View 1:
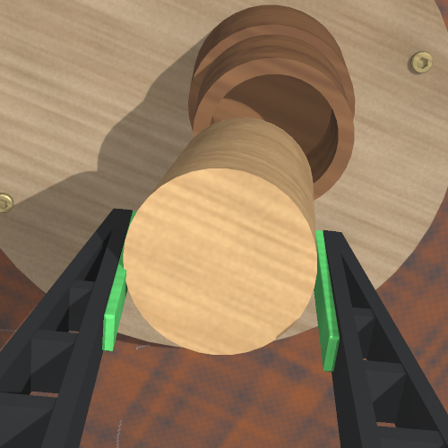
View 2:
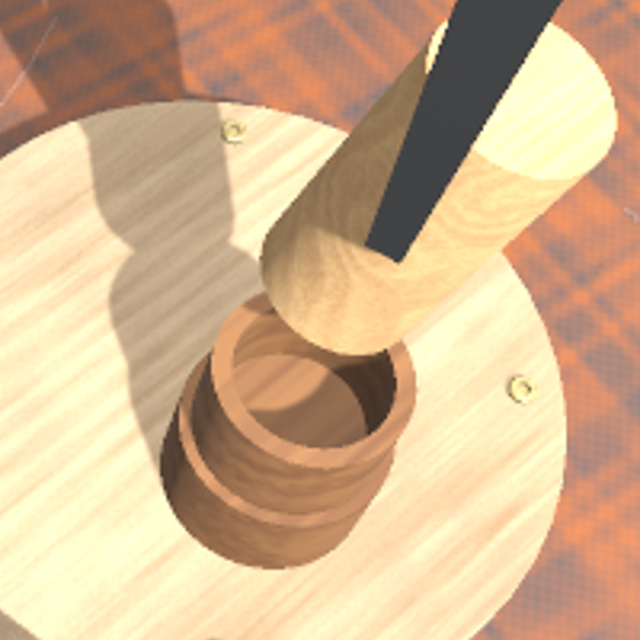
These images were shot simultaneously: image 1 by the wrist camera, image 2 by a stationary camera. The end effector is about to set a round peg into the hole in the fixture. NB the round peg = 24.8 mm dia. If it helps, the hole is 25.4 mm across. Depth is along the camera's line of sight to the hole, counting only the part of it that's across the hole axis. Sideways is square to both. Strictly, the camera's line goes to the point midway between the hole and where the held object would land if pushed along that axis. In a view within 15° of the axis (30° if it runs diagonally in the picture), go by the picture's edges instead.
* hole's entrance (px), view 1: (273, 137)
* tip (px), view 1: (243, 186)
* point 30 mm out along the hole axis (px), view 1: (277, 198)
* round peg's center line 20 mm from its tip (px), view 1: (235, 212)
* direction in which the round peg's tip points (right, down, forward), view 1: [0.03, -0.25, 0.97]
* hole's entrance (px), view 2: (313, 374)
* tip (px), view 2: (339, 278)
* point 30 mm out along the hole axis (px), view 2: (365, 275)
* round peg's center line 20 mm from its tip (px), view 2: (405, 210)
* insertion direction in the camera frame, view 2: [-0.02, 0.47, 0.88]
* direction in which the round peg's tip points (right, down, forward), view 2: [-0.22, 0.42, 0.88]
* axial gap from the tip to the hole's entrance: 18.3 mm
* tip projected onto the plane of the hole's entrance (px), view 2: (309, 337)
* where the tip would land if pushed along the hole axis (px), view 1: (244, 150)
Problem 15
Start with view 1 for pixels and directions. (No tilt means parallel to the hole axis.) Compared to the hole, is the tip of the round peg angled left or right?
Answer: Right.
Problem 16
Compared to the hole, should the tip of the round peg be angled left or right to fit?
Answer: Left.
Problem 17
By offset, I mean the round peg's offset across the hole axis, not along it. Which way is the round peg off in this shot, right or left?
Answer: It's off to the left.
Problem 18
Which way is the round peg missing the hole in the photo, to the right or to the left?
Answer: It's missing it to the left.
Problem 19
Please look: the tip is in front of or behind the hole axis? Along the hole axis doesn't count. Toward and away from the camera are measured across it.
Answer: behind
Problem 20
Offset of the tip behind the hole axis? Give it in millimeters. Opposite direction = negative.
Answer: 2.6
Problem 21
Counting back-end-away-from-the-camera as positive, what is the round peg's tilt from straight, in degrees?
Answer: -11 degrees
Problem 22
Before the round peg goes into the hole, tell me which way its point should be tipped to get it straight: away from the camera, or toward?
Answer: Toward
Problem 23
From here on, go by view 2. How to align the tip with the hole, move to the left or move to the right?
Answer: right
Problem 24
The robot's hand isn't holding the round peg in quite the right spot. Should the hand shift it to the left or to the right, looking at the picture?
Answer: It should shift it to the right.
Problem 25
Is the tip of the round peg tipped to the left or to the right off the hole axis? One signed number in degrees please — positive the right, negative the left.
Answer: -11
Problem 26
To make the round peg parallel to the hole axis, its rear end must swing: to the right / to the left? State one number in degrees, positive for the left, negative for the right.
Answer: 11
